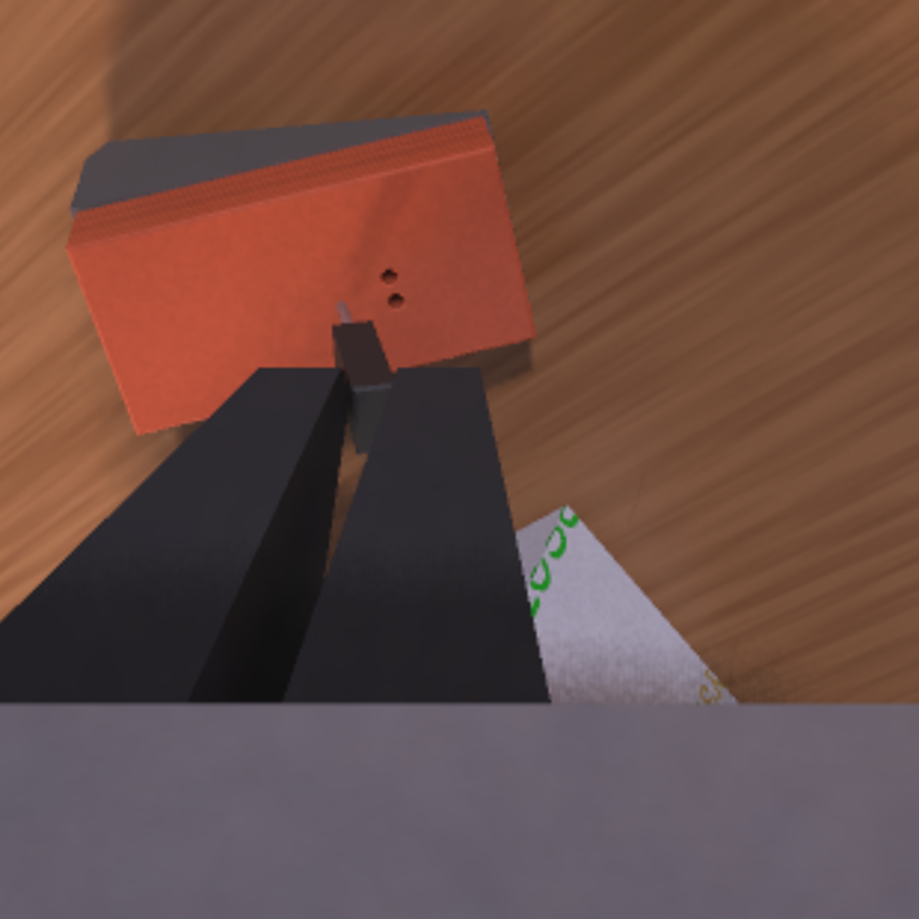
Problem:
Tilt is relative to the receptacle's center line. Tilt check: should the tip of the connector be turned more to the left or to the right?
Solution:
right
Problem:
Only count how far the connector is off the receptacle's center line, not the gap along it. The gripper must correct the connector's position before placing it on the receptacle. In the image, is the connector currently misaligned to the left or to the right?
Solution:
To the left
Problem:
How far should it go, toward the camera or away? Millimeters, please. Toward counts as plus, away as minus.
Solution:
+1.6 mm
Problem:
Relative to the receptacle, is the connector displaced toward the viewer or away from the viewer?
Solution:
Away from the viewer
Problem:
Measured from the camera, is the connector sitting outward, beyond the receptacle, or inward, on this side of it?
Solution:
Outward
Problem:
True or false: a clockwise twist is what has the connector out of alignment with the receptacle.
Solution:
True
